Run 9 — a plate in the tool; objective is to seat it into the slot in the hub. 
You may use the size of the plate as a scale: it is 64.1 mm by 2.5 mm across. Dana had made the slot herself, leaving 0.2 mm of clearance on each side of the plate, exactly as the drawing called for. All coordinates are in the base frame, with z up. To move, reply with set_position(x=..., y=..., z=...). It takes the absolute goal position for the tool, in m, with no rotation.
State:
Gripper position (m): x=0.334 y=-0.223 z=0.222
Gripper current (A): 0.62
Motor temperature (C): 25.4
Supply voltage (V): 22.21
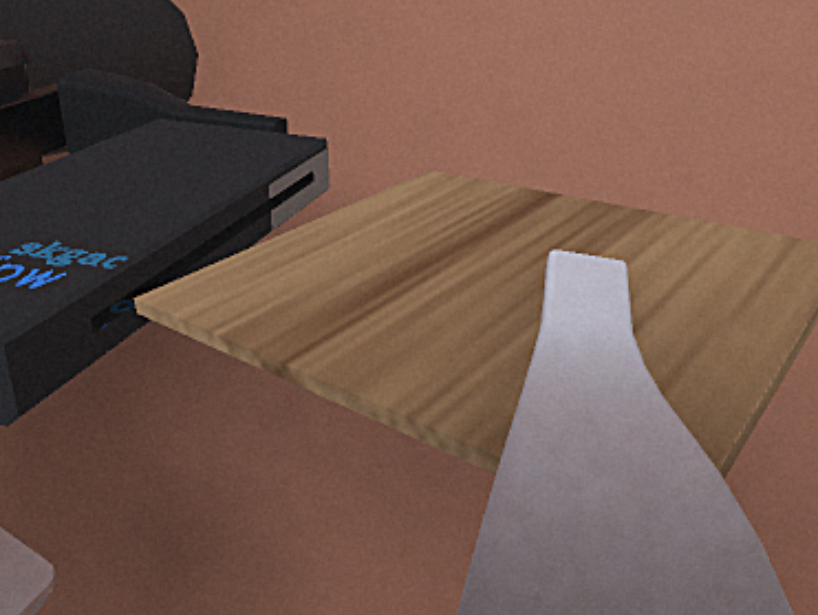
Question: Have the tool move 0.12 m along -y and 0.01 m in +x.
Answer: set_position(x=0.344, y=-0.343, z=0.222)
